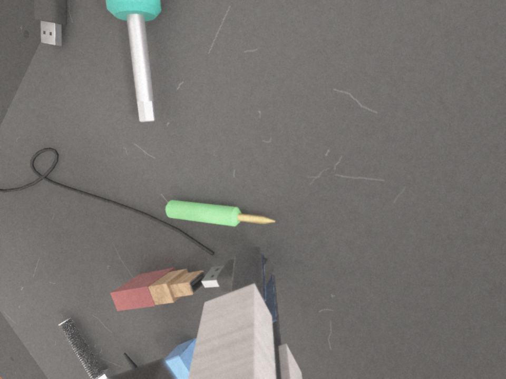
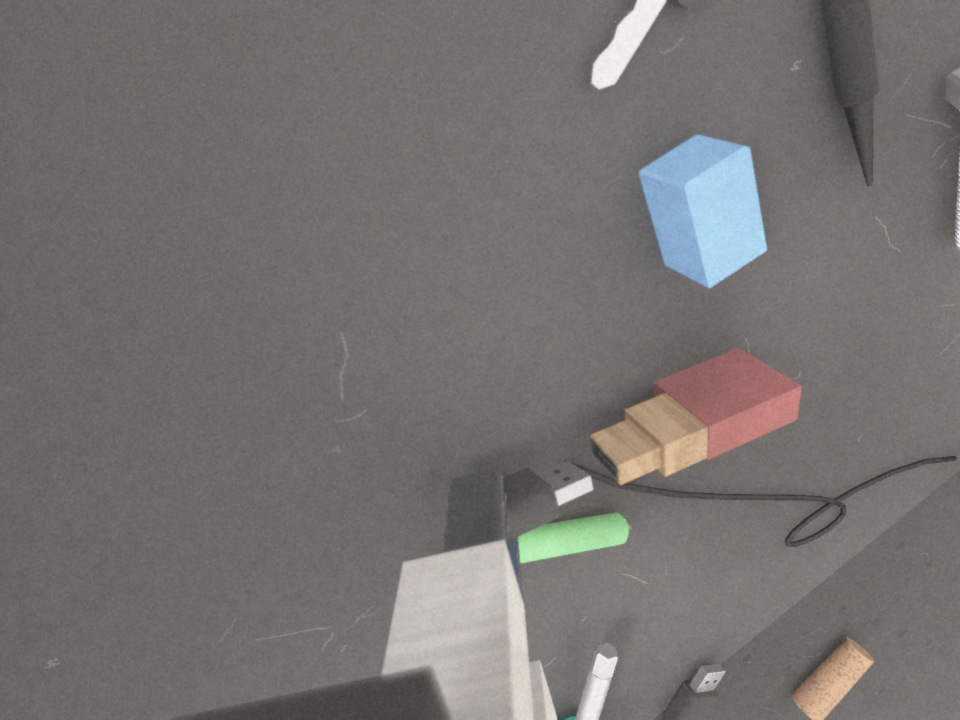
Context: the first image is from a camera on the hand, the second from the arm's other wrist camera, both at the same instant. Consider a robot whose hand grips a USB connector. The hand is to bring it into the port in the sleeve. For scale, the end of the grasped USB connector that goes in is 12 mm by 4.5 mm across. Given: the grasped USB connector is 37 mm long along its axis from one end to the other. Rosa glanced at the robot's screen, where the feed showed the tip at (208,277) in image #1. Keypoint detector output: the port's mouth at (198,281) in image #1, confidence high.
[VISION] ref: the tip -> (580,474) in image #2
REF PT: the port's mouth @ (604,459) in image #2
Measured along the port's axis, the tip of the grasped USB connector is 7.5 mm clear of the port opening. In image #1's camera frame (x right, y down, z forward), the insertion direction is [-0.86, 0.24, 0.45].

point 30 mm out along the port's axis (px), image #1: (244,274)
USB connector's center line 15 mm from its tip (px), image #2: (533,495)
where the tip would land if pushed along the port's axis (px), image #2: (604,464)
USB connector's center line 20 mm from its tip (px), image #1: (238,274)
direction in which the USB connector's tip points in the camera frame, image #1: [-0.85, 0.19, 0.50]

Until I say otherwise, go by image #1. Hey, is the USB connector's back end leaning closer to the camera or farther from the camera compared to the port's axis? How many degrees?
2 deg closer

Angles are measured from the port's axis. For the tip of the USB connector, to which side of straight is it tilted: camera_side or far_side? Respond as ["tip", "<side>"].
["tip", "far_side"]

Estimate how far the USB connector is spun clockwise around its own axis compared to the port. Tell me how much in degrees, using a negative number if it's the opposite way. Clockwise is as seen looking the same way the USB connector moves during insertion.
-14

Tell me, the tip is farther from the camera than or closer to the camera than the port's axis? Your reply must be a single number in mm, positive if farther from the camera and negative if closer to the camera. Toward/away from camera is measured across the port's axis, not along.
-0.5
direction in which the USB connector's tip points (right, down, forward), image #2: [0.89, -0.33, 0.30]
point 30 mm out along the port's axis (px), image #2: (506,502)

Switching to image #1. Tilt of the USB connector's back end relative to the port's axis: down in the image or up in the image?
down
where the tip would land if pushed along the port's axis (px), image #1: (197,278)

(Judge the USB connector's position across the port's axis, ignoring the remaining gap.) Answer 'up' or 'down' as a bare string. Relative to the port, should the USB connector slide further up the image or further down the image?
down

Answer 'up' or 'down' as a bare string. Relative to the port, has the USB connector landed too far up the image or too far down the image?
up
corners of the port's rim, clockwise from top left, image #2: (592,440), (616,466), (617,479), (593,453)
